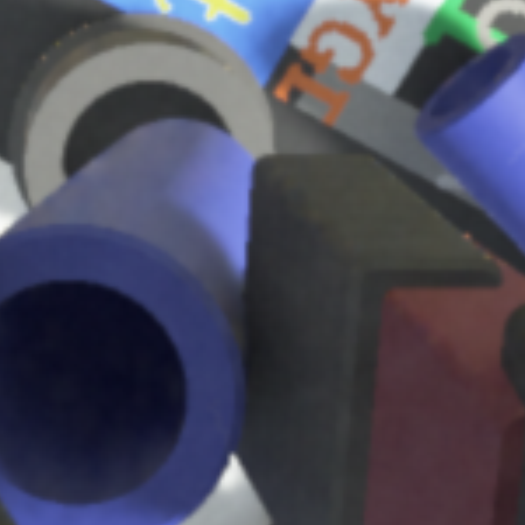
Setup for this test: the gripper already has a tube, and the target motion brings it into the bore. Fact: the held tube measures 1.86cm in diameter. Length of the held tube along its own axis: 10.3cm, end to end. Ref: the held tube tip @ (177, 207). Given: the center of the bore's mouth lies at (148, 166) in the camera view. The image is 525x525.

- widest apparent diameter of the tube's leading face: 179 px
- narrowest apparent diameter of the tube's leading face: 173 px
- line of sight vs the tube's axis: 6.5 deg
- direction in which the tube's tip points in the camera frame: [0.24, -0.07, 0.97]
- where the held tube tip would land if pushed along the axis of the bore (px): (157, 158)
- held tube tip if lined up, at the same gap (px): (167, 215)
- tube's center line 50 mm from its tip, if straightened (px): (226, 326)
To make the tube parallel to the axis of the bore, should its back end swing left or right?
right
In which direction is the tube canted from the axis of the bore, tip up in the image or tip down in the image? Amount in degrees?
down, 5.2 deg
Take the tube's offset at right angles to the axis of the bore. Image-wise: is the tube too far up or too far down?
Too far up
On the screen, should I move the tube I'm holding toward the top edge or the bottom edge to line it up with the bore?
bottom
